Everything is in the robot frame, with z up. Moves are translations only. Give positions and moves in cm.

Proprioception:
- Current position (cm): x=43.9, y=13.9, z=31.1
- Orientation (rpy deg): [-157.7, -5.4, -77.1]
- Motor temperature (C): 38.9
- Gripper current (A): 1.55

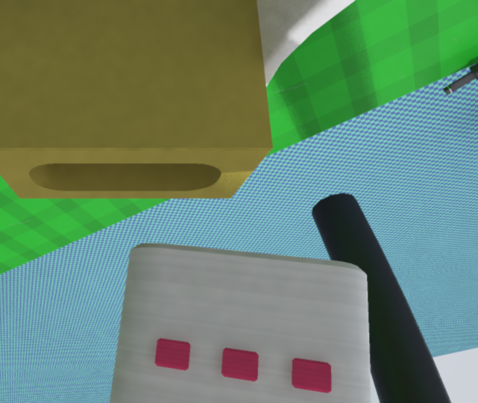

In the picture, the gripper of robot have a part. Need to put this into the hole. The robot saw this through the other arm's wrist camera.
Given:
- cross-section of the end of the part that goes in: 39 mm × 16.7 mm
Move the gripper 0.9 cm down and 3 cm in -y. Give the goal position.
x=43.9, y=10.9, z=30.2
